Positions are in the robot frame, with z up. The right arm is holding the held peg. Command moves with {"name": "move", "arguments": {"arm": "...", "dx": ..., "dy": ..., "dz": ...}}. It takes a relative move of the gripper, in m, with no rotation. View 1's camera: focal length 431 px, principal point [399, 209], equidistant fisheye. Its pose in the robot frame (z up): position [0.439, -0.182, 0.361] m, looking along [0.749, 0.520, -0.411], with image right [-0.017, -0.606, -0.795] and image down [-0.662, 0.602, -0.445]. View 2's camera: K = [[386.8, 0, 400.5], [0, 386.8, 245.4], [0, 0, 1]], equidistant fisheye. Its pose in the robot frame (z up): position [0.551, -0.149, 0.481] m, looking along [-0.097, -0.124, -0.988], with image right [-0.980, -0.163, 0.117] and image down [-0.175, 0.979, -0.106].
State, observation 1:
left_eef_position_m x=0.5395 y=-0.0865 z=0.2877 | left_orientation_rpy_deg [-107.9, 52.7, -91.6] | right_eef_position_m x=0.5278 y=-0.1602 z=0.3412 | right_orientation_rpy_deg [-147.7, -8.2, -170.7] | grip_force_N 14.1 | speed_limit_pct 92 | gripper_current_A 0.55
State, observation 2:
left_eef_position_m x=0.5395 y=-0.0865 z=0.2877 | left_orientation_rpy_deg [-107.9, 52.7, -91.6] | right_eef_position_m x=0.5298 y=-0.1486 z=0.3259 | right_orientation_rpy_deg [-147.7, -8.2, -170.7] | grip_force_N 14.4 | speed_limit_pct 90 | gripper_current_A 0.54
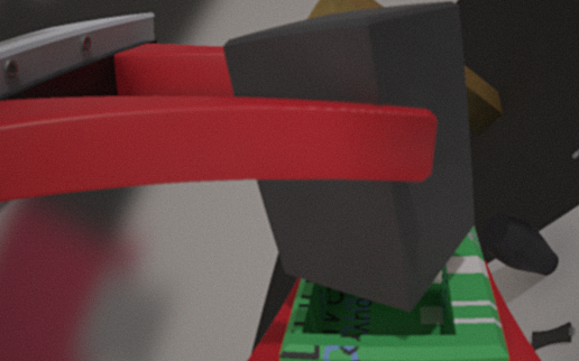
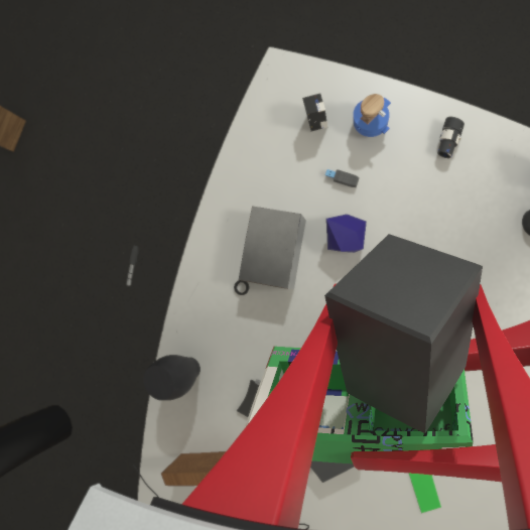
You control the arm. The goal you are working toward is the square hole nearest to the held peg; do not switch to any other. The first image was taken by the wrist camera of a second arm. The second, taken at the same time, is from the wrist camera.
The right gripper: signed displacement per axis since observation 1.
x=0.0020 y=0.0116 z=-0.0153
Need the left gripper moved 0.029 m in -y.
{"name": "move", "arguments": {"arm": "left", "dx": 0.0000, "dy": -0.0290, "dz": 0.0000}}
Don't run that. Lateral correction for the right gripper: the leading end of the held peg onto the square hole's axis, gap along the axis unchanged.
{"name": "move", "arguments": {"arm": "right", "dx": -0.0025, "dy": 0.0000, "dz": 0.0009}}
